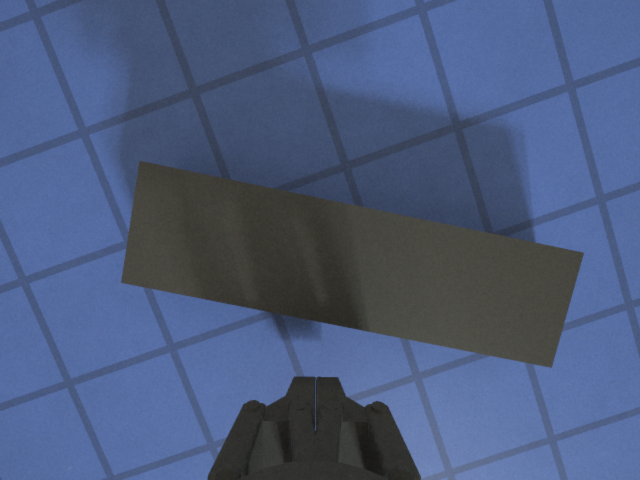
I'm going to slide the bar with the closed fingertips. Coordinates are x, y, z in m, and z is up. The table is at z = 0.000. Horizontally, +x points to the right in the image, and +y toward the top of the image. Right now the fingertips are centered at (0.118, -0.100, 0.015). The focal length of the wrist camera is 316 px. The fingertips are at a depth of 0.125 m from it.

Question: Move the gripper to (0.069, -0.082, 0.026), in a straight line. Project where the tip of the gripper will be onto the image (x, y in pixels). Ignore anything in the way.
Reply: (177, 368)

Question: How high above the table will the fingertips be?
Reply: 0.026 m

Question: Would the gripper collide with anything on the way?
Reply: No
